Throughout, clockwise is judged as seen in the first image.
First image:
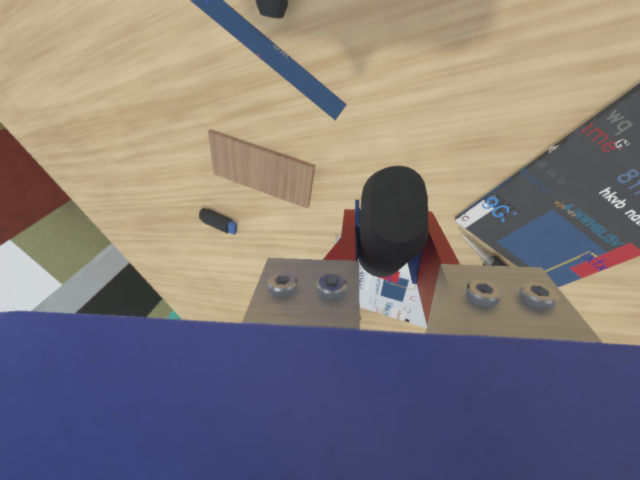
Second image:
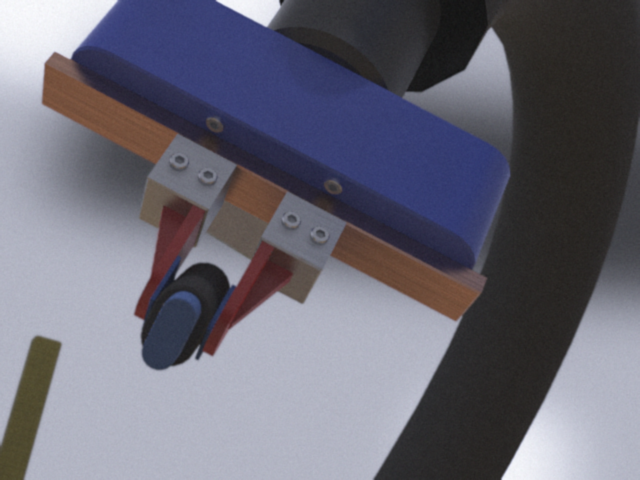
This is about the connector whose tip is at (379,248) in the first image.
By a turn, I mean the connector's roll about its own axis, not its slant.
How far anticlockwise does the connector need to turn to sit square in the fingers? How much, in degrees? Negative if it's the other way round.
0.0
